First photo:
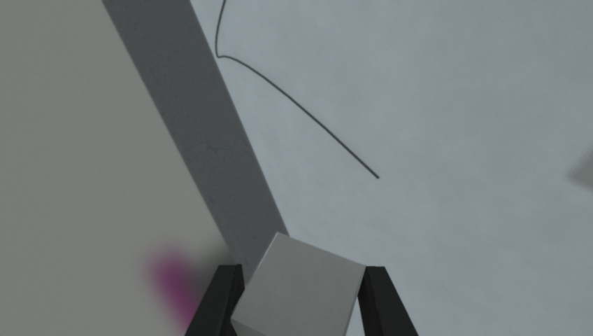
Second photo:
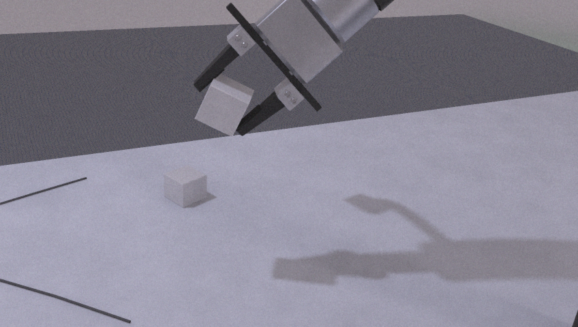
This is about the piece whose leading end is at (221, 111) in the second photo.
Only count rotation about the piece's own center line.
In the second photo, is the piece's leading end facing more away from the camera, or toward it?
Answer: toward
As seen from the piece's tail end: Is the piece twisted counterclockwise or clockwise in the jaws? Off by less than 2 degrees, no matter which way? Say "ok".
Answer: clockwise
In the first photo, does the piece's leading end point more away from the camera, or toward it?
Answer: away
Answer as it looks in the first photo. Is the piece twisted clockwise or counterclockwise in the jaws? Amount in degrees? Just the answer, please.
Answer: 23 degrees clockwise
